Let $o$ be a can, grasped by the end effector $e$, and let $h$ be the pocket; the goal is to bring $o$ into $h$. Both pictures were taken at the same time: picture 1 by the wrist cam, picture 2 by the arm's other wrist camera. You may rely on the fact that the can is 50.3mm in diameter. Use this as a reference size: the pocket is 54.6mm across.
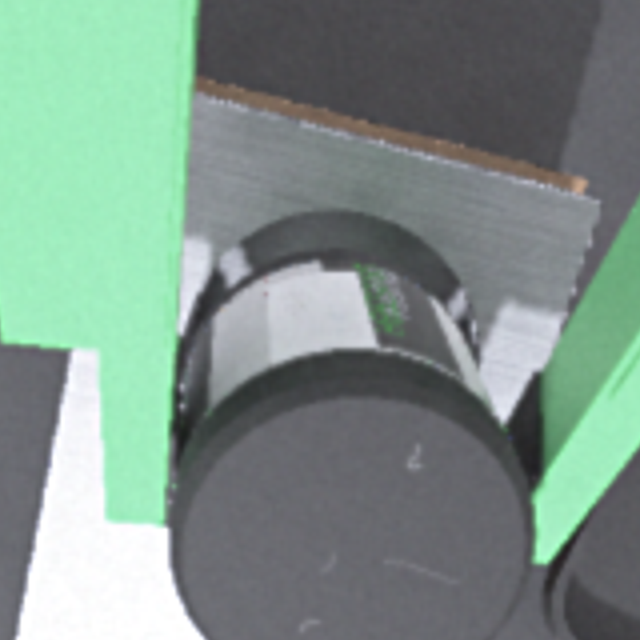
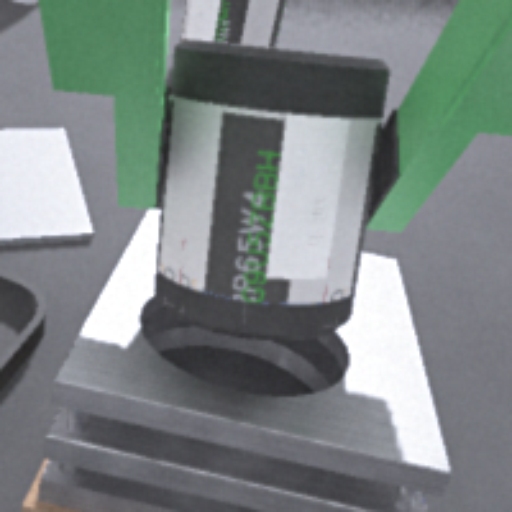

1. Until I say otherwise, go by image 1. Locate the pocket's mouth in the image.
[329, 365]

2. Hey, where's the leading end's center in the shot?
[325, 386]

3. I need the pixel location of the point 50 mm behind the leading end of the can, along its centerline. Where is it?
[345, 513]

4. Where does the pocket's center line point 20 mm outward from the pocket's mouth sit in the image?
[328, 388]

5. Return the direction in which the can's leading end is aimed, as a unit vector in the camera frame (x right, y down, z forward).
[-0.01, -0.51, 0.86]

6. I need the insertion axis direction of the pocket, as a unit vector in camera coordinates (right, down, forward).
[0.07, -0.36, 0.93]

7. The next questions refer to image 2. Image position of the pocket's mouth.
[245, 332]

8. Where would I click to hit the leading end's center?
[251, 306]

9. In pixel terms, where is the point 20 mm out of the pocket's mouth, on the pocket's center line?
[262, 262]

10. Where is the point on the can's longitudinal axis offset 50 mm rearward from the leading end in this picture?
[275, 107]

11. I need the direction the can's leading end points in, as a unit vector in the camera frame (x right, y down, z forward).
[-0.10, 0.96, 0.26]

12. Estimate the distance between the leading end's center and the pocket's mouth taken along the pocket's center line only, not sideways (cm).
0.64 cm

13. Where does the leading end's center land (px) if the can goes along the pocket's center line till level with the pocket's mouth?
[246, 328]

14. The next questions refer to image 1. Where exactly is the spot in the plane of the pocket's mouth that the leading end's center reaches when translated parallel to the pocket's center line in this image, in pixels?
[325, 379]

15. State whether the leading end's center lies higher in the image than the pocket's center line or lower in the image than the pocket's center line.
lower

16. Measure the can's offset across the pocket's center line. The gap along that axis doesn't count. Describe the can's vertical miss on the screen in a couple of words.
Too far down

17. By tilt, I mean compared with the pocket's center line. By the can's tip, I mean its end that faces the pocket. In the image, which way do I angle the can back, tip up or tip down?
Tip down

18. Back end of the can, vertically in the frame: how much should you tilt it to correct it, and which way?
9°, up

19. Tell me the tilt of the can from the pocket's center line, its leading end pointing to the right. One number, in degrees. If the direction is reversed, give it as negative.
-4

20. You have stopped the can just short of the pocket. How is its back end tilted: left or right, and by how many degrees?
Right, 4°

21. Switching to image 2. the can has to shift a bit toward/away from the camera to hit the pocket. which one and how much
toward, 2.6 mm
